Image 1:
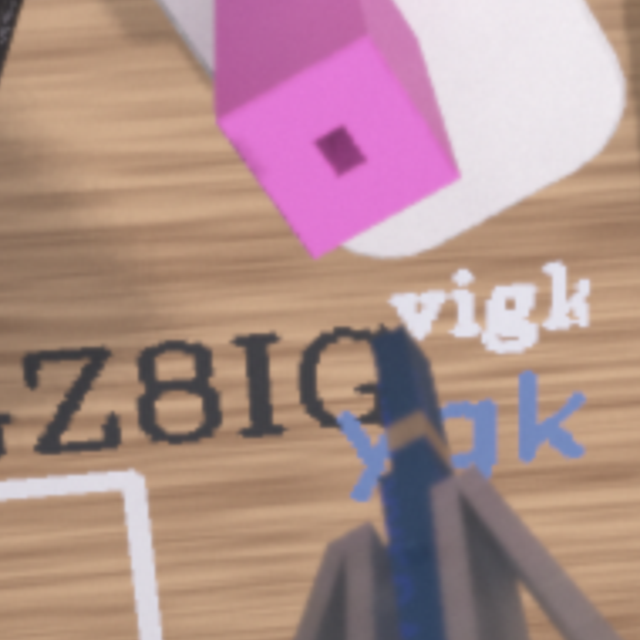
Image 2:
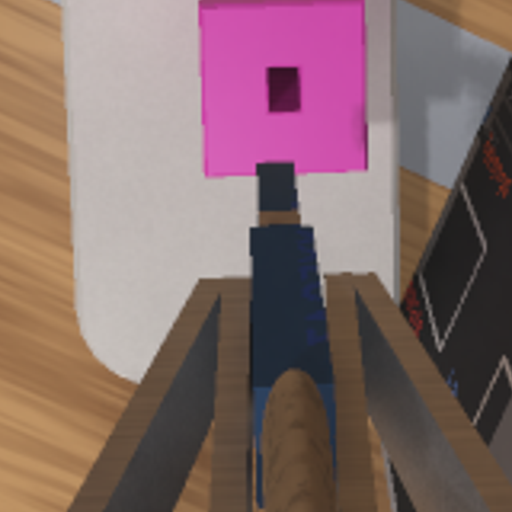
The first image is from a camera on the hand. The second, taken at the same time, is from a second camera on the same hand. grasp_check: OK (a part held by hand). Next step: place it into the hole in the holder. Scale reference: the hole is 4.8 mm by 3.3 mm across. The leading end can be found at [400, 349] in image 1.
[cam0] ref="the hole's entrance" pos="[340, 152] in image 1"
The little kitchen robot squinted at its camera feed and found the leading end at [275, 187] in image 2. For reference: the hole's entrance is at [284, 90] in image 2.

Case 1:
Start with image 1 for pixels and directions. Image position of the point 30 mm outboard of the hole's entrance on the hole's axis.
[371, 340]

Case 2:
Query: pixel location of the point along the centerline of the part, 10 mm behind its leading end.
[417, 438]

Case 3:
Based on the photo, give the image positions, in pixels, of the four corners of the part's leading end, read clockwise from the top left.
[370, 339], [402, 322], [429, 359], [397, 376]

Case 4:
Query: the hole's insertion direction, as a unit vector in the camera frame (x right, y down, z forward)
[-0.07, -0.35, 0.93]

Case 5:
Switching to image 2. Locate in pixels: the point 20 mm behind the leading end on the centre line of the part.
[284, 304]

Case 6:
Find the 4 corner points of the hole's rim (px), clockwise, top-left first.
[267, 68], [299, 67], [300, 111], [268, 112]

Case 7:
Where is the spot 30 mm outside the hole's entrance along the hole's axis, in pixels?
[292, 218]

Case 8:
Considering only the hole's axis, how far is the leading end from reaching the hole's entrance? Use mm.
29.4 mm

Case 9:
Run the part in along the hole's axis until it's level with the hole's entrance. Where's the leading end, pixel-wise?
[271, 68]

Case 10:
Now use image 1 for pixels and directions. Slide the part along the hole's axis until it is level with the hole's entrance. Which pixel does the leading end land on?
[364, 164]

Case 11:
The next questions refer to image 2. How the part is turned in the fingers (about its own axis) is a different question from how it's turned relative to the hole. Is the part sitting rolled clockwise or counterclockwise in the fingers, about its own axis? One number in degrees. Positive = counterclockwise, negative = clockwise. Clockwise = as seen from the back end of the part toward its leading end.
0

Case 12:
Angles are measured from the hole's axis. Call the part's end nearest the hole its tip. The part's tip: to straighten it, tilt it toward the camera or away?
Toward, by 2°.

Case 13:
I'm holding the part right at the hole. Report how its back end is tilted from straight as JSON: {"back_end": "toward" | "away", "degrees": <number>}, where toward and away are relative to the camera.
{"back_end": "toward", "degrees": 2}

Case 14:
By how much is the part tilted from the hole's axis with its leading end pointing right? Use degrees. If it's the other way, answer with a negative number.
-1

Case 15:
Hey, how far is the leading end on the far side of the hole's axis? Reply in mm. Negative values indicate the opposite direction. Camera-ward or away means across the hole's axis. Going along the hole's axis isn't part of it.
-2.4
